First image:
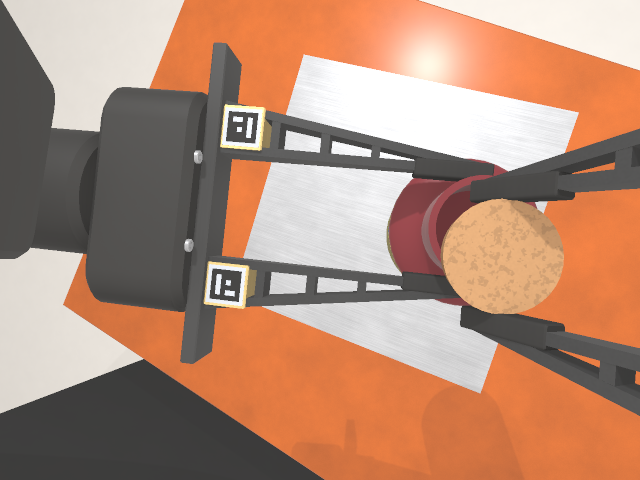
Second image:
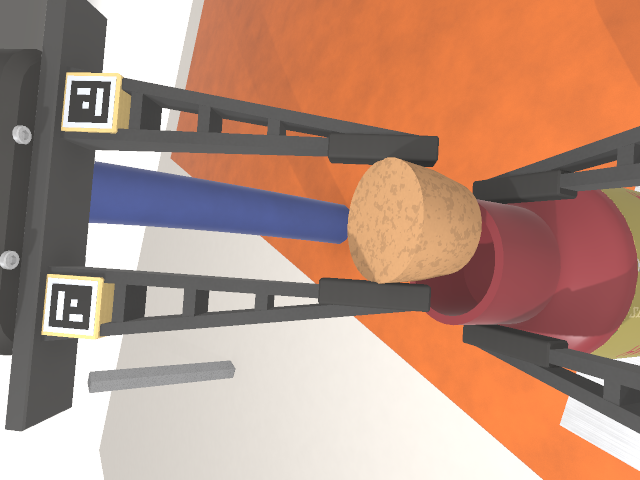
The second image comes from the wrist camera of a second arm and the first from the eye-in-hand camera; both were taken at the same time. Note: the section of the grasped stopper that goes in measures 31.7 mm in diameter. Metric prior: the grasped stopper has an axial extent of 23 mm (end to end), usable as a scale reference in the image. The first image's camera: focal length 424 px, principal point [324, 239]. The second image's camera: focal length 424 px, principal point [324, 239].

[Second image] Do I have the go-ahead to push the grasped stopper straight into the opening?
Not yet. Move the grasped stopper 0.92 cm down in the image and 0.06 cm towards the camera. Then push it straight in.
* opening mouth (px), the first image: [483, 228]
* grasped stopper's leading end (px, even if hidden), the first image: [483, 254]
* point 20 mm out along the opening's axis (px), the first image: [499, 225]
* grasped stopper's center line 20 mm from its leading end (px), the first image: [499, 256]
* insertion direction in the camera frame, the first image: [0.13, 0.02, 0.99]
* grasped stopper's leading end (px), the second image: [444, 228]
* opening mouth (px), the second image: [449, 260]
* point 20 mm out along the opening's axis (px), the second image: [395, 255]
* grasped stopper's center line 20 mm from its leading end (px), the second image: [389, 221]
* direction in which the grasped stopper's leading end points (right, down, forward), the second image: [0.88, 0.08, 0.48]
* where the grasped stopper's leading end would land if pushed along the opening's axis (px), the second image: [451, 229]
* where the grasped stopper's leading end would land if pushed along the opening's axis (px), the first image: [481, 254]
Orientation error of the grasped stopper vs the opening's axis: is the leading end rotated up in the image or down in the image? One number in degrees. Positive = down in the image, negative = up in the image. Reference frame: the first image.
0
